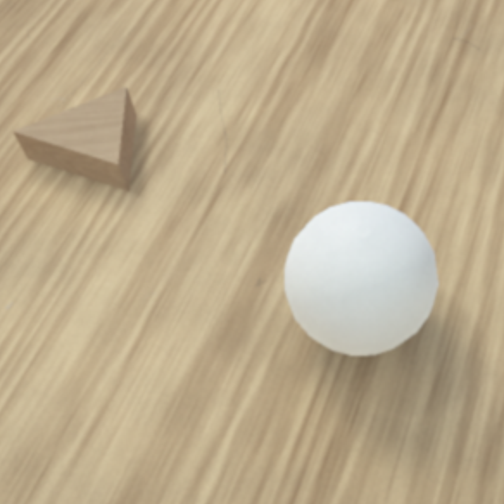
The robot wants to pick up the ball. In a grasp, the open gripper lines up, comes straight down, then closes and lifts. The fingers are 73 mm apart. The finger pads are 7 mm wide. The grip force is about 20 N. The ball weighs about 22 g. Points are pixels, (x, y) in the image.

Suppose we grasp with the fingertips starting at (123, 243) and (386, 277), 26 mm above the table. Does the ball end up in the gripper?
No
